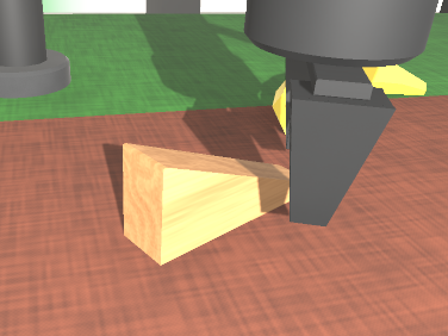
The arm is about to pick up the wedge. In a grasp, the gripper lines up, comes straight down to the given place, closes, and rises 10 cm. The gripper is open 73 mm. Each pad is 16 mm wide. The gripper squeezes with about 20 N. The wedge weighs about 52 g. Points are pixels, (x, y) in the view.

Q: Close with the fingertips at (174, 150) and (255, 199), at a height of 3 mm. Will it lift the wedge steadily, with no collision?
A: No.
